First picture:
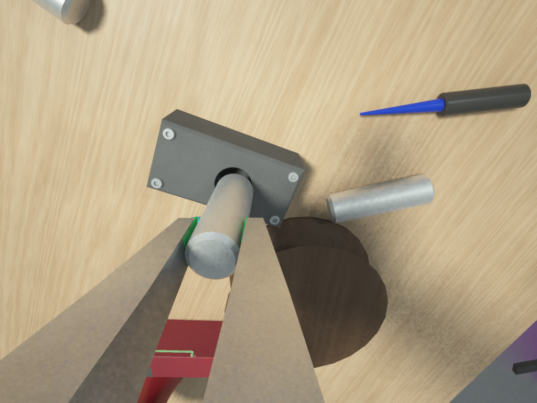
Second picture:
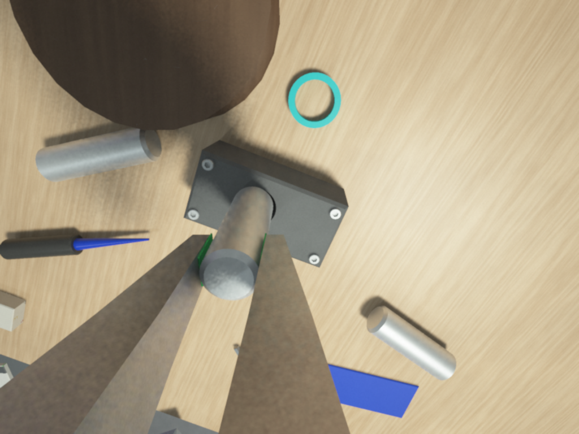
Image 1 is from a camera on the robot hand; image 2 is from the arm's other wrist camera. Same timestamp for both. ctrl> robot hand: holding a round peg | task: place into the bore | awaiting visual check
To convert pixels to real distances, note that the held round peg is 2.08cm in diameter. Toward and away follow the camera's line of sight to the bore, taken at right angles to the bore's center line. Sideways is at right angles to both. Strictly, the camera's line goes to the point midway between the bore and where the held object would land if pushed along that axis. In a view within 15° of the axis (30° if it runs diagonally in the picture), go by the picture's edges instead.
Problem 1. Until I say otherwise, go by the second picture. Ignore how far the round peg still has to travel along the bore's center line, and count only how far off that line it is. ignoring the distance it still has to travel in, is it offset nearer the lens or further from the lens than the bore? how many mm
nearer the lens, 1.6 mm

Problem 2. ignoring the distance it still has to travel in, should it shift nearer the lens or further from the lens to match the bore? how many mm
further from the lens, 1.6 mm

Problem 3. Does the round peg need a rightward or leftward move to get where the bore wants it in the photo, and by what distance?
Rightward, 2.0 mm

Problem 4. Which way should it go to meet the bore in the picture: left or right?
Right

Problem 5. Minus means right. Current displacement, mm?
2.0 mm

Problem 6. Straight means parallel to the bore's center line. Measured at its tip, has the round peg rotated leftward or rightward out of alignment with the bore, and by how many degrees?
Leftward, 4°

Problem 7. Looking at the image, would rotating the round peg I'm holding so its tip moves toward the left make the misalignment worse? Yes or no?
Yes
